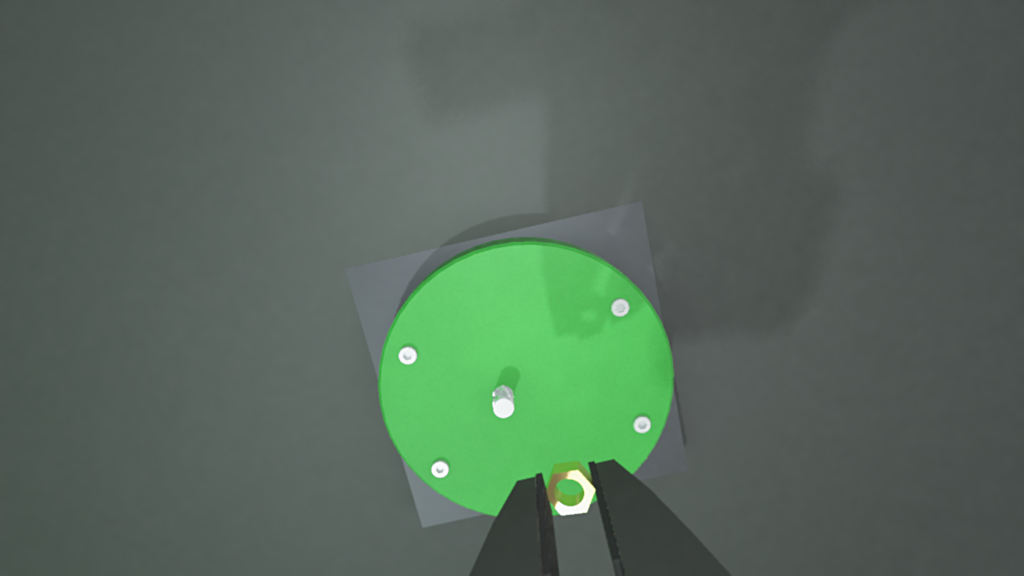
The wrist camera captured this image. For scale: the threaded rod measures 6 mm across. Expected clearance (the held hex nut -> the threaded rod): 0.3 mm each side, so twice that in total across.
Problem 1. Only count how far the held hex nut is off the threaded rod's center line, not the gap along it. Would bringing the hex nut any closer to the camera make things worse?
No
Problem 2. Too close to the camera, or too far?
Too far.
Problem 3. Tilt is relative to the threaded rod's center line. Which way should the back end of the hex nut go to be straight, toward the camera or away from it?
Away from the camera, by 5.7°.
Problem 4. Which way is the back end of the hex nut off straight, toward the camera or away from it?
Toward the camera, by 5.7°.
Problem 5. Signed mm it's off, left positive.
-14.1 mm
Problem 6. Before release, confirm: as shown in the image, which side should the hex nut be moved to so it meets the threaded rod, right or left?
Left
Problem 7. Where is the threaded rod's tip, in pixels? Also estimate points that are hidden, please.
[503, 408]
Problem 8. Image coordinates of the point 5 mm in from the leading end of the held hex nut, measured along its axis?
[569, 492]
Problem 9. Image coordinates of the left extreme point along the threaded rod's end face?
[493, 409]
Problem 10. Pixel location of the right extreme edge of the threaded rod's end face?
[513, 407]
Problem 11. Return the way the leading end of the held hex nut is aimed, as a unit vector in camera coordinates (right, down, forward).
[0.13, -0.14, 0.98]
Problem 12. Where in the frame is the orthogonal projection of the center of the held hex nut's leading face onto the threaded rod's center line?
[505, 466]
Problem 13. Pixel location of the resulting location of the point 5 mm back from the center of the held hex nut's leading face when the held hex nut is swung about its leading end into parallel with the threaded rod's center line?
[573, 494]
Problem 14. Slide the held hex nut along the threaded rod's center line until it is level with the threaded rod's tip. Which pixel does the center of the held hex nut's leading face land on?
[556, 420]
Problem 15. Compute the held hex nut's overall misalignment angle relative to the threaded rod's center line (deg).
10.3°
